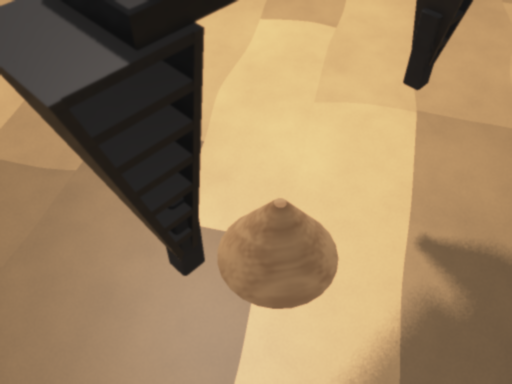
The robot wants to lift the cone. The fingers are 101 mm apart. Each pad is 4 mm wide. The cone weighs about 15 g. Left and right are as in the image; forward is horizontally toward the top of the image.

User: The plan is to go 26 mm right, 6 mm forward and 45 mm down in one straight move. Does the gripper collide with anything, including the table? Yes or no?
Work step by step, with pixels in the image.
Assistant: Path of the gripper's tip: (319, 158) to (374, 229)
Height above the table: 65 mm to 19 mm
Nothing is in the way.
Answer: No
